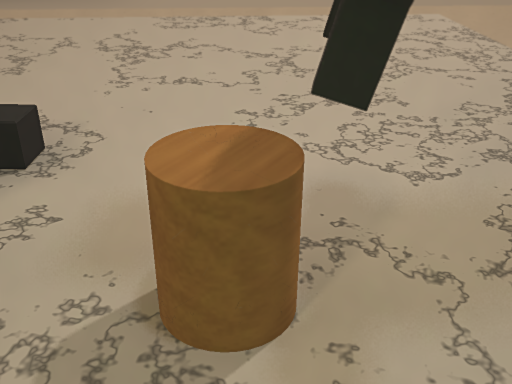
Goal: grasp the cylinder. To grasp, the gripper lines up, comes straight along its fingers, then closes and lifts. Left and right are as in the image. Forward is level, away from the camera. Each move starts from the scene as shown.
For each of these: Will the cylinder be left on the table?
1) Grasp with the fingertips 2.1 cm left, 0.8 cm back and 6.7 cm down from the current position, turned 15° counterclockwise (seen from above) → No.
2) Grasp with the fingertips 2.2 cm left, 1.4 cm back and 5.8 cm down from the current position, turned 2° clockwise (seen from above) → No.
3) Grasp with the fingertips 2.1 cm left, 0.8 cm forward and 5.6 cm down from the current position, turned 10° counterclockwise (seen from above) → Yes.
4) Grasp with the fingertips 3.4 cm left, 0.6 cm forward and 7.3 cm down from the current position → Yes.
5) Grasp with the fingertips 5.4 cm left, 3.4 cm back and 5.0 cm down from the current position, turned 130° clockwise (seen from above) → Yes.
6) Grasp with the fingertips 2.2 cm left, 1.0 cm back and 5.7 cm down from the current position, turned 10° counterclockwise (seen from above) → No.
